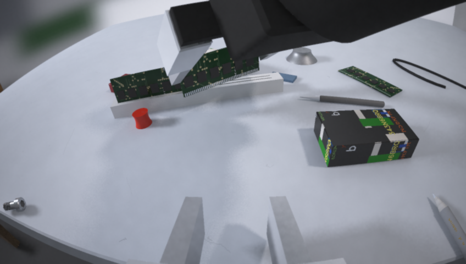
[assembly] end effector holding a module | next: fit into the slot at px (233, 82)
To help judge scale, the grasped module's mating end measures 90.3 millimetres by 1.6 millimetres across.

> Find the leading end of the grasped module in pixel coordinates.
(223, 82)
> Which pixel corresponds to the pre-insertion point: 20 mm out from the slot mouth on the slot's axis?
(231, 66)
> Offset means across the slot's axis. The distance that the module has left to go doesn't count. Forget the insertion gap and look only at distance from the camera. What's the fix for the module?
Move it away from the camera.
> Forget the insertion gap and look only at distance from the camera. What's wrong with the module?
Too close to the camera.
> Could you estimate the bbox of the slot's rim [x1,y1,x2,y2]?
[195, 77, 270, 88]
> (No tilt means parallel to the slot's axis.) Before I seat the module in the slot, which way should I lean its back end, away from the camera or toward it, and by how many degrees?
Away from the camera, by 3 degrees.
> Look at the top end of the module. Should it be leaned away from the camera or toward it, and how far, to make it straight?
Away from the camera, 3 degrees
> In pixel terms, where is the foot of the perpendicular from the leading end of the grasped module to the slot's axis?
(232, 74)
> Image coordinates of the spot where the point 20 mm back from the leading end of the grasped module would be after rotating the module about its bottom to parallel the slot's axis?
(221, 64)
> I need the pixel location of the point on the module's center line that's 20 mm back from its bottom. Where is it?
(221, 65)
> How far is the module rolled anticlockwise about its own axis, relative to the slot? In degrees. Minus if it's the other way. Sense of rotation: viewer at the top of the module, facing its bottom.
22
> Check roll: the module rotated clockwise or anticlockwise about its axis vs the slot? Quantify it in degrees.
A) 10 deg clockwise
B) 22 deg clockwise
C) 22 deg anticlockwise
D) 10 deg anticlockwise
C
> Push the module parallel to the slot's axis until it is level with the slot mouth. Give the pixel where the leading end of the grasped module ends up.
(224, 91)
